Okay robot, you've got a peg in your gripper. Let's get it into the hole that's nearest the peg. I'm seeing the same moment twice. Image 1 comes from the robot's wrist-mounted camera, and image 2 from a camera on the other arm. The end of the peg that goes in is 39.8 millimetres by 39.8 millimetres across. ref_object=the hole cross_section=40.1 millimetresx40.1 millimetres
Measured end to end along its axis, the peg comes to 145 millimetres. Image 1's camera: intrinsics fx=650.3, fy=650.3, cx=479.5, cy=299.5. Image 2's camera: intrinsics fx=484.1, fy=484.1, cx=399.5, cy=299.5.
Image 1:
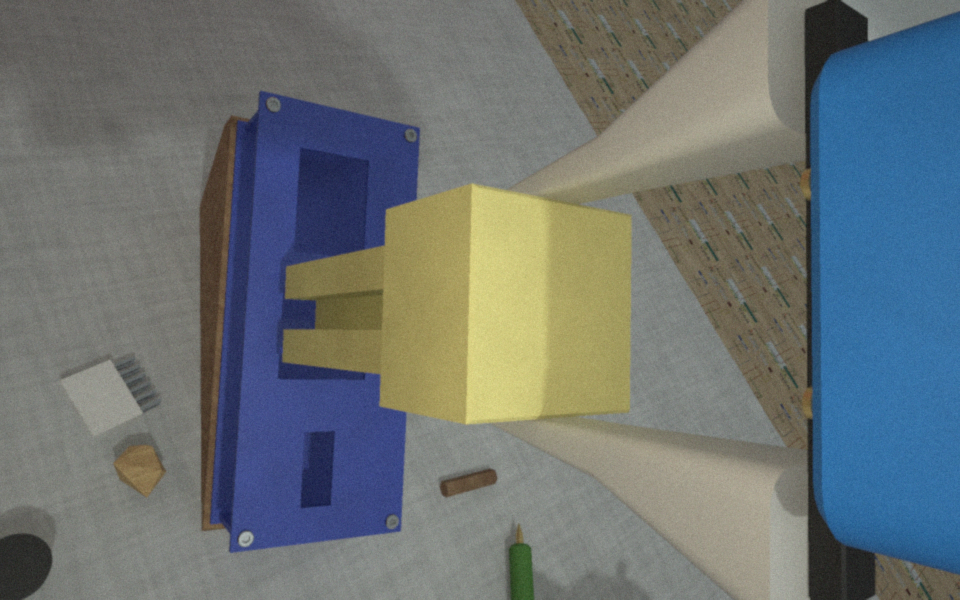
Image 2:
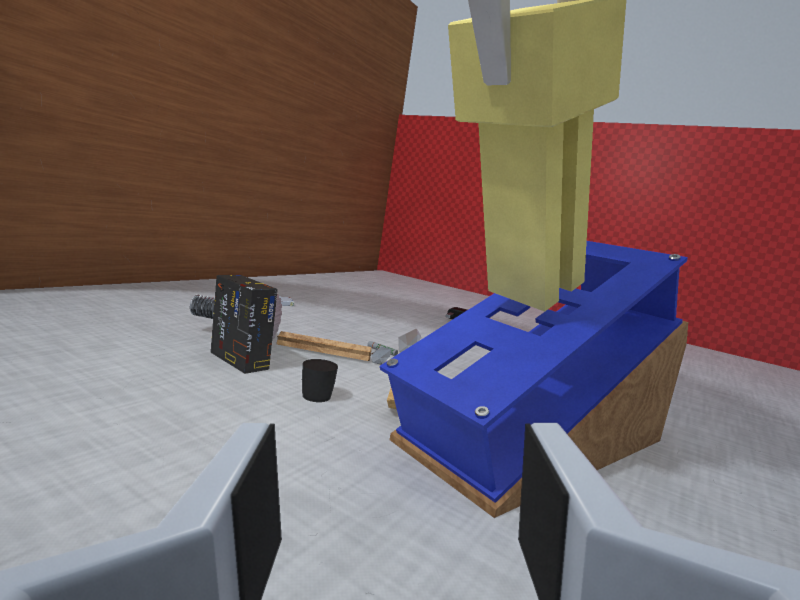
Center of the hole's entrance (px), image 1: (325, 334)
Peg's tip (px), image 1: (329, 315)
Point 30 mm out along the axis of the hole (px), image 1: (349, 335)
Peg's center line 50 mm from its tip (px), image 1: (384, 314)
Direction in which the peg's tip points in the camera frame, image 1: [-0.59, 0.03, 0.80]
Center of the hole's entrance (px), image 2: (532, 310)
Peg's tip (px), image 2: (535, 286)
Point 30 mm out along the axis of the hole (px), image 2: (528, 265)
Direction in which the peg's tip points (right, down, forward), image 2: [0.14, 0.85, 0.51]
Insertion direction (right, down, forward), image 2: [0.19, 0.87, 0.45]
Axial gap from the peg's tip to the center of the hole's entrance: 12 mm
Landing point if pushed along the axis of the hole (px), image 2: (537, 304)
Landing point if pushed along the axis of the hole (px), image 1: (320, 316)
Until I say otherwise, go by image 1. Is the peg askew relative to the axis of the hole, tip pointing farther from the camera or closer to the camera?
Closer
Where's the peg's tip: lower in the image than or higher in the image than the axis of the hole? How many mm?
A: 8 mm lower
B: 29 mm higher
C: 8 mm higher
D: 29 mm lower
C
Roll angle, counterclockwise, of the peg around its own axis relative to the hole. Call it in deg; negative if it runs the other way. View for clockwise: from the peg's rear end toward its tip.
1
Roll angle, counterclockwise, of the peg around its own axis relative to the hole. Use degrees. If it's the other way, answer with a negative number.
1
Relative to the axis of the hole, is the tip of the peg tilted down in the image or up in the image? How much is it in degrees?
0°
